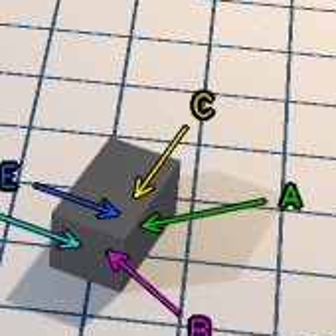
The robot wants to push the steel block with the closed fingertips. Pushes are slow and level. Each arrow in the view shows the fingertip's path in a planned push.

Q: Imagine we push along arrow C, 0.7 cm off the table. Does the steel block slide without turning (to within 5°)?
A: Yes
